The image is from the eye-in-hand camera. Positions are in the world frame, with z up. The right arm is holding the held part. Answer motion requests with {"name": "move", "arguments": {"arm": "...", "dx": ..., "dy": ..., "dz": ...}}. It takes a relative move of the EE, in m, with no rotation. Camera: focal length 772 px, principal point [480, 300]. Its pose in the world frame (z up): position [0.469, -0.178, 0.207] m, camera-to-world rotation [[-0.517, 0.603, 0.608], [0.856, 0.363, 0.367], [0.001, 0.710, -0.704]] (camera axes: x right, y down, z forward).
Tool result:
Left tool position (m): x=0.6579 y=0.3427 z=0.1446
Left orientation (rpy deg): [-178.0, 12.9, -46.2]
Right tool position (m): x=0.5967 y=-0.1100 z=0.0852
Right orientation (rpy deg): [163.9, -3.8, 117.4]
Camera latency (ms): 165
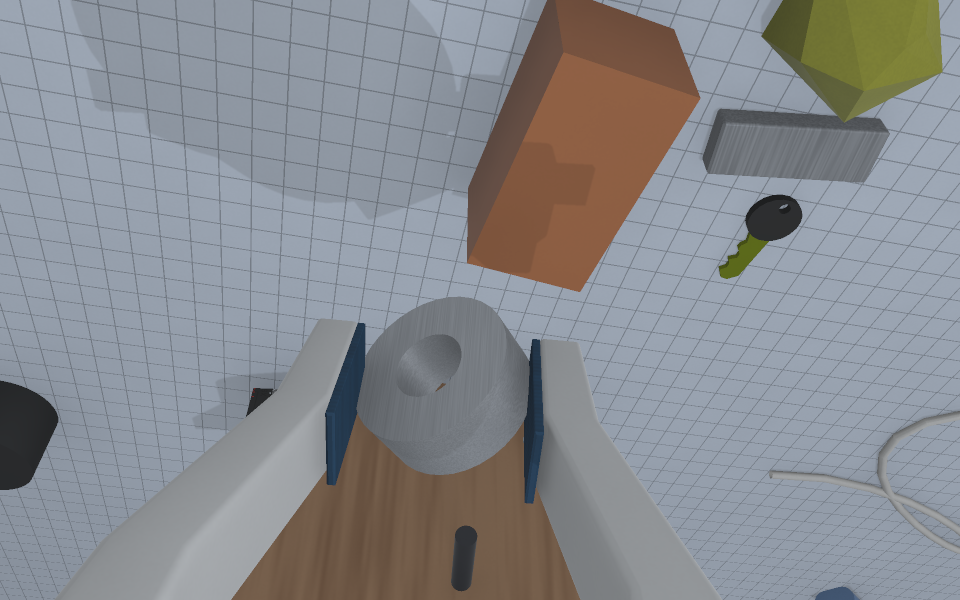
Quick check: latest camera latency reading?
165 ms

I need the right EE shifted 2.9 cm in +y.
{"name": "move", "arguments": {"arm": "right", "dx": 0.0000, "dy": 0.0290, "dz": 0.0000}}

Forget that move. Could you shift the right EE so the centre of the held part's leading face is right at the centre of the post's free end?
{"name": "move", "arguments": {"arm": "right", "dx": 0.0578, "dy": 0.0358, "dz": 0.0003}}
